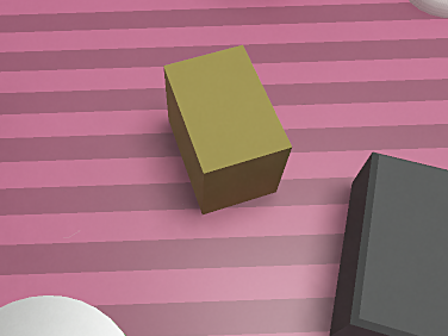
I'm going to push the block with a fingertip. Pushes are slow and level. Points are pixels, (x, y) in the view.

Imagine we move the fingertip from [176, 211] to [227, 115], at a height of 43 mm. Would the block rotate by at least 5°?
Yes
